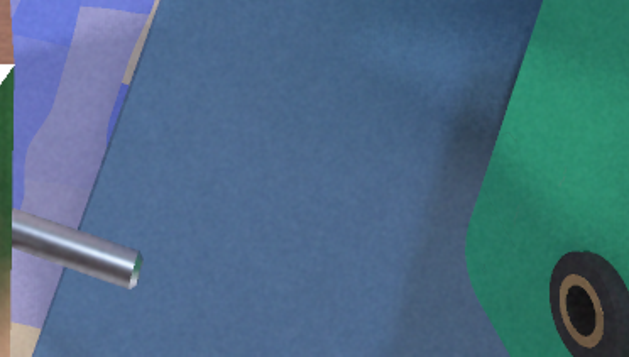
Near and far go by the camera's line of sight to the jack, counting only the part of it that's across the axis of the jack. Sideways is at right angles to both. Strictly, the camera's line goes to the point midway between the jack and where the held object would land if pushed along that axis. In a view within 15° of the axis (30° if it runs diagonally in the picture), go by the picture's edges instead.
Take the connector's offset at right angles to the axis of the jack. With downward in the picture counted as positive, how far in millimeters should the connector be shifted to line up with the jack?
+1 mm
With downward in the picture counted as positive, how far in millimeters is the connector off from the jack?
-1 mm
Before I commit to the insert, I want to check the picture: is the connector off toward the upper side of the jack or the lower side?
It's off toward the upper side in the picture.
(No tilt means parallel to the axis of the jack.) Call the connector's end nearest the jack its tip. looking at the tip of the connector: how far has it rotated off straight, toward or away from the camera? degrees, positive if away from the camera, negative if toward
-11°
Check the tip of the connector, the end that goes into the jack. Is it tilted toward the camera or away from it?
Toward the camera
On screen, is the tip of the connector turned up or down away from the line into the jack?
down
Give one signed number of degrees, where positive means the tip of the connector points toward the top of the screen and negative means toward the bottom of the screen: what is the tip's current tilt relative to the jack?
-16
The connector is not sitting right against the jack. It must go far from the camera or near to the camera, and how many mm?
Near to the camera, by 2 mm.
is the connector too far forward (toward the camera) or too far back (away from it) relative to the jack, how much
too far back, 2 mm
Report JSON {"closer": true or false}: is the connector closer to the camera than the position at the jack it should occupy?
{"closer": false}
